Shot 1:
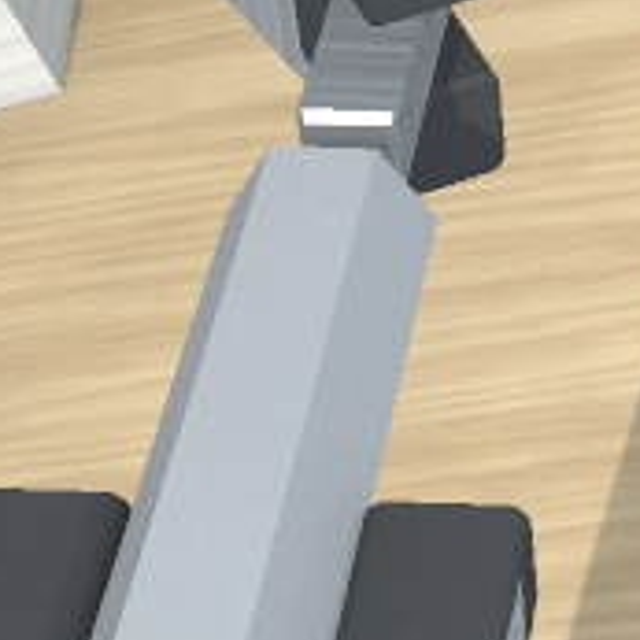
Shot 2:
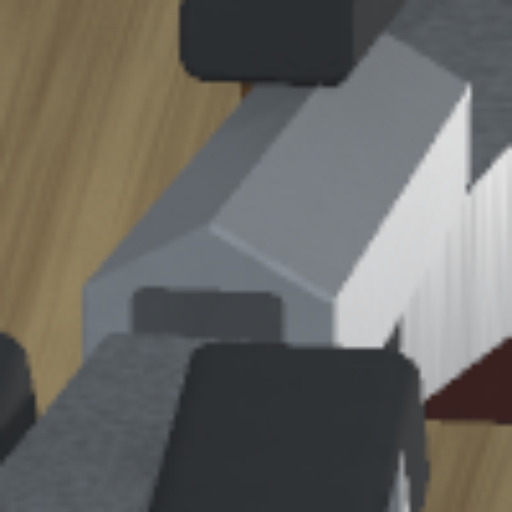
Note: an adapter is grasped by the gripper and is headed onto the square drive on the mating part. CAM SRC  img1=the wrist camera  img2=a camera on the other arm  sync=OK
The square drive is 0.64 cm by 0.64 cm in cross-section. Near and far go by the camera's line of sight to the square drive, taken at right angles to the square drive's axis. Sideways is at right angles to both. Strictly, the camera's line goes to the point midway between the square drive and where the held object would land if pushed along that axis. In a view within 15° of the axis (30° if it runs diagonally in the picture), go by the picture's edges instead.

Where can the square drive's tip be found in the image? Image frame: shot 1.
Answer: [349, 155]
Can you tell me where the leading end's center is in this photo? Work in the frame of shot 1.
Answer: [334, 211]
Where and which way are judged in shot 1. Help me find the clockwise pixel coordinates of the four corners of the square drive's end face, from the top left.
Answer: [302, 121], [388, 125], [396, 188], [312, 185]
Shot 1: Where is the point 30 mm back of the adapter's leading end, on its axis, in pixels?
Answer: [226, 597]
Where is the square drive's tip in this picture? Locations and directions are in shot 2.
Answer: [179, 402]
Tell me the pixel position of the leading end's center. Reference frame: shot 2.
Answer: [206, 363]
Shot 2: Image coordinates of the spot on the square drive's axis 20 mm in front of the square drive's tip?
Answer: [276, 264]
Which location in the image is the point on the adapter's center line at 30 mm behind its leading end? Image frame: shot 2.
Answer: [337, 177]
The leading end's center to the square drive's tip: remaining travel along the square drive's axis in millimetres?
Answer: 5.2 mm
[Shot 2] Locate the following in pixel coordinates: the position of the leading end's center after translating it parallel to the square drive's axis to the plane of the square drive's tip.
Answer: [179, 402]
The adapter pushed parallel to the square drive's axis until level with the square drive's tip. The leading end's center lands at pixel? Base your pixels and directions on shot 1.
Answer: [349, 155]
